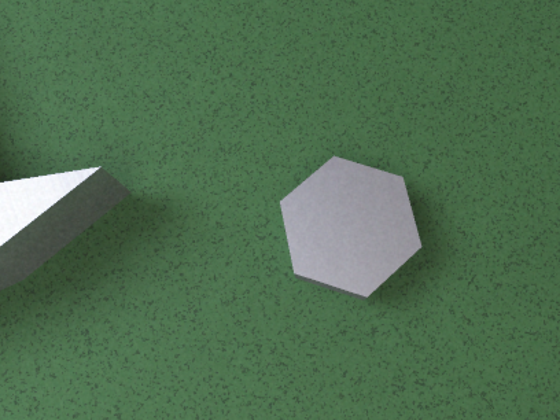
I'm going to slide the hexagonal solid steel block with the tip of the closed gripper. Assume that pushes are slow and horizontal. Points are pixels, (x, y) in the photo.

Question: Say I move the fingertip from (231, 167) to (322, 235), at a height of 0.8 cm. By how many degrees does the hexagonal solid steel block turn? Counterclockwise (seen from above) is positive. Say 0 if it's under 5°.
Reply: 18
